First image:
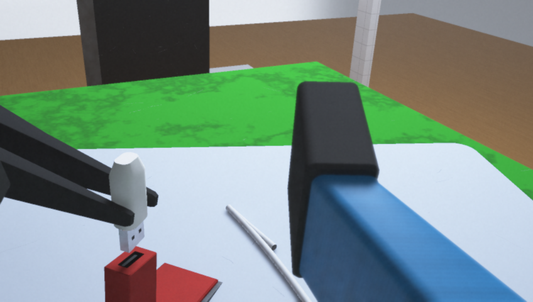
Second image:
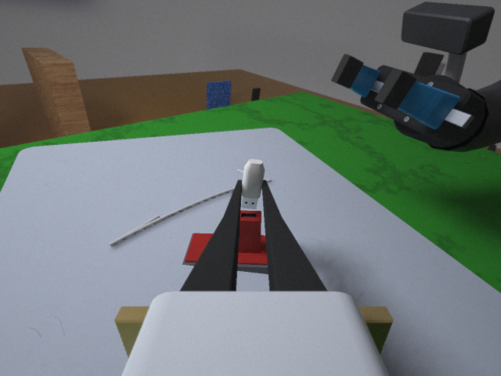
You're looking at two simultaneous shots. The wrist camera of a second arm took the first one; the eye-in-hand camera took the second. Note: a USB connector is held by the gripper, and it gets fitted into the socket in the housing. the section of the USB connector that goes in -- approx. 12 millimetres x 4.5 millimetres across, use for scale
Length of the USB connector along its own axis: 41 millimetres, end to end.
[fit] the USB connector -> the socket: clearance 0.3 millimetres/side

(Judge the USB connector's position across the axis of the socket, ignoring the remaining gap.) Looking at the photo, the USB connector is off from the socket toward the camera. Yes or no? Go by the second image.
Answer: No
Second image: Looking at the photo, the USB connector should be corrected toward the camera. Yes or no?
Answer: Yes
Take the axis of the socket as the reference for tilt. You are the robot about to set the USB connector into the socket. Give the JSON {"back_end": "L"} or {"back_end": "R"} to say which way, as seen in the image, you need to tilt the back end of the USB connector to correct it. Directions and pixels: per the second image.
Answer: {"back_end": "L"}
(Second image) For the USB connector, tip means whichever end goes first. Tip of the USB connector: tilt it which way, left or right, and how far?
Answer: 7.5° to the right
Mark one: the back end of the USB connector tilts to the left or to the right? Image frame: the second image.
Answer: right
